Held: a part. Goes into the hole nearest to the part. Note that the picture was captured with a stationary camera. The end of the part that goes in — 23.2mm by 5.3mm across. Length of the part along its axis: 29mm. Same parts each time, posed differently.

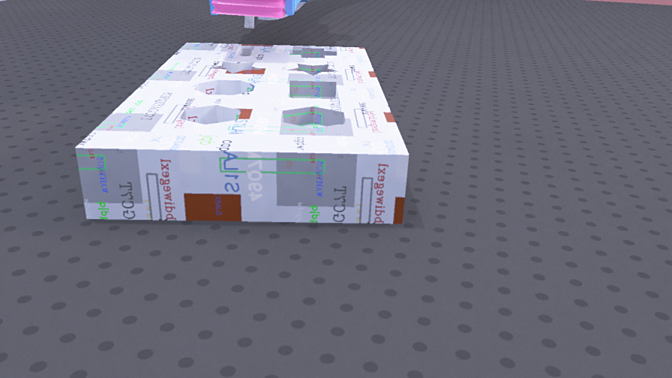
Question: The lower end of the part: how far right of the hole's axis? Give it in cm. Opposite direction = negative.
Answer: +0.38
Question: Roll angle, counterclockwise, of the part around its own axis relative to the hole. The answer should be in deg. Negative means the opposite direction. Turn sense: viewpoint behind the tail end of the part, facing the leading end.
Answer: +0.5
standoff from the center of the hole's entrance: 1.40 cm

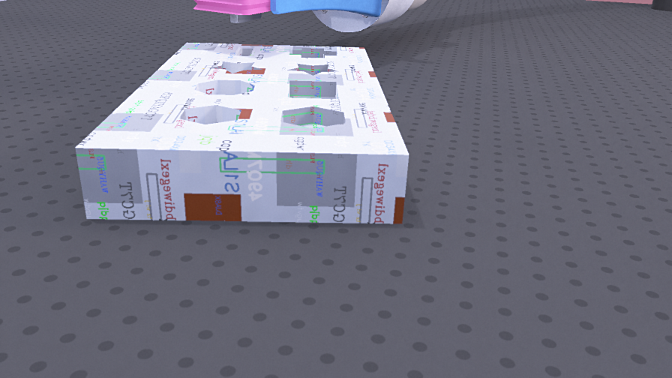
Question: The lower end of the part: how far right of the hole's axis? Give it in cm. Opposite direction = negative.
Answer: +0.12
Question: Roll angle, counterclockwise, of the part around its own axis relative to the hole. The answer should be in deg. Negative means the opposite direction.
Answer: -29.5
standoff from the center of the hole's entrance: 1.47 cm

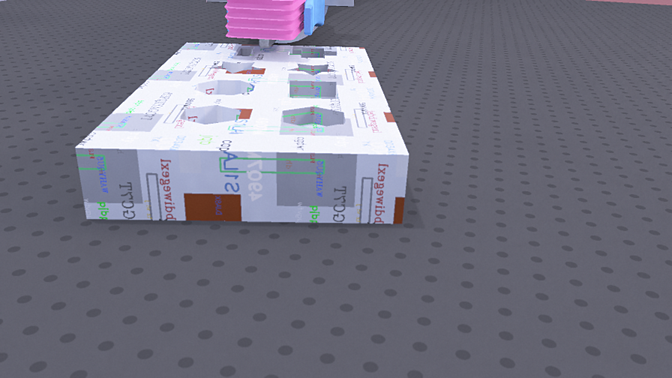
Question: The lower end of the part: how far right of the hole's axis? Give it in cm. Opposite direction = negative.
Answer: +1.30
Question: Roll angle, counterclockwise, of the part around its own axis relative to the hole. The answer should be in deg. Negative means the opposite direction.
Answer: -7.4
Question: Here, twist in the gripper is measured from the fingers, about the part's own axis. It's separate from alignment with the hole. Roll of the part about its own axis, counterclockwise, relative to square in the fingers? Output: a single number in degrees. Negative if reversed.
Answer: -7.5
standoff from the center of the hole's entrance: 0.42 cm

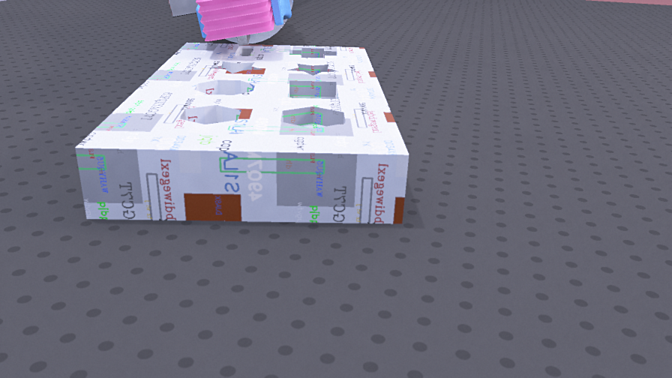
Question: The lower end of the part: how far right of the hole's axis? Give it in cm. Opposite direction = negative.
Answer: +0.02
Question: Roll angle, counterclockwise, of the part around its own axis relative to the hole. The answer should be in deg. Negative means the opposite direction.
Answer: +2.5
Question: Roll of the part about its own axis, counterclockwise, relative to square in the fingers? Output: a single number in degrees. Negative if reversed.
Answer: -2.6
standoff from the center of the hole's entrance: 0.52 cm

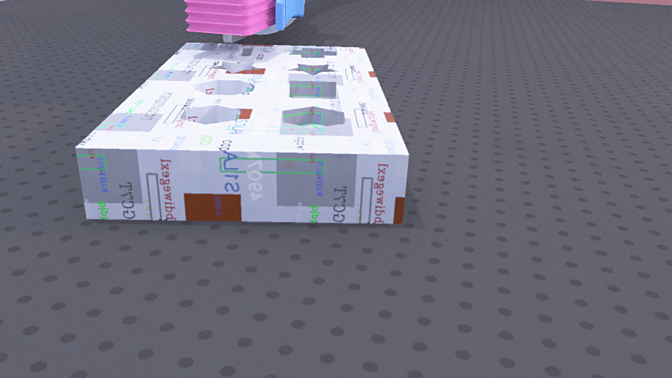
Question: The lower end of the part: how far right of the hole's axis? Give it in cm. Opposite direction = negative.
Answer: -0.45
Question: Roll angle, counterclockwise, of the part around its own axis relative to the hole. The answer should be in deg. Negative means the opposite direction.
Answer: -16.1
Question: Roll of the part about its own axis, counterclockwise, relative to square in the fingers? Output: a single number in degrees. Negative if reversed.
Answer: -16.1
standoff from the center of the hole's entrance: 0.65 cm

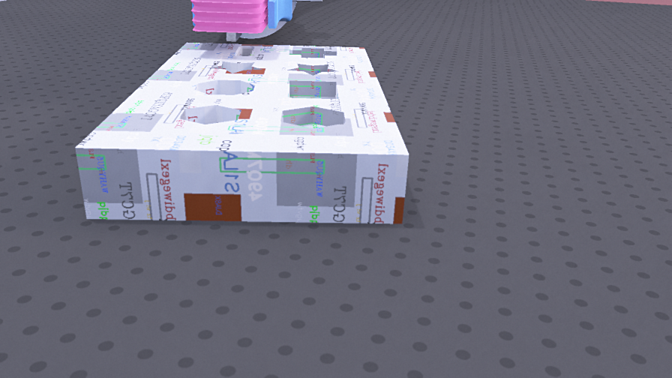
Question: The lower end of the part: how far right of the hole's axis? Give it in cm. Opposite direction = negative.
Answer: -0.53
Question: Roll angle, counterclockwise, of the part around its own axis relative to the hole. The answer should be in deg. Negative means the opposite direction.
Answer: -1.9
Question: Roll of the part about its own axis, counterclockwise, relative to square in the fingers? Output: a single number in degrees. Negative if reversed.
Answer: -4.0
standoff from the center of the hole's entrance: 0.67 cm

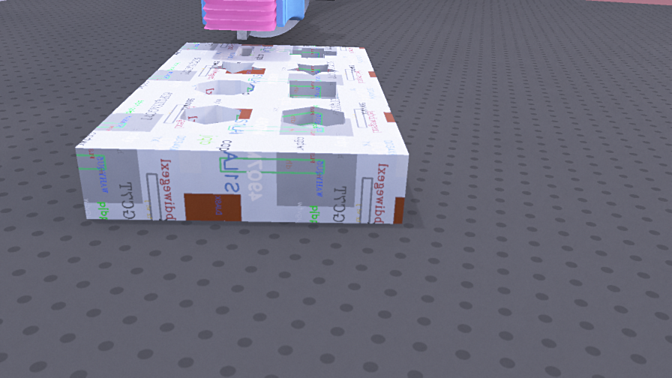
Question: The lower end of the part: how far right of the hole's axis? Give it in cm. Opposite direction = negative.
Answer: 0.00
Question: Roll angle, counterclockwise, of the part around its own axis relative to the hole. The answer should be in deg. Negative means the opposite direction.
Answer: 0.0
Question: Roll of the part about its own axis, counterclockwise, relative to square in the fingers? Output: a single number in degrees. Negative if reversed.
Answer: 0.0
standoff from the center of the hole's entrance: 0.82 cm

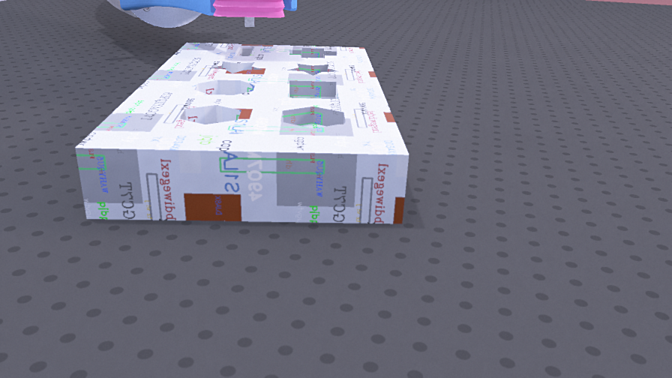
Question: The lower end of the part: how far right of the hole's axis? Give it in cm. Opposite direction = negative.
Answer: +0.33
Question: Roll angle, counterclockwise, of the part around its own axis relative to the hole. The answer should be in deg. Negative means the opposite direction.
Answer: +4.9
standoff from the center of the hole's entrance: 1.48 cm
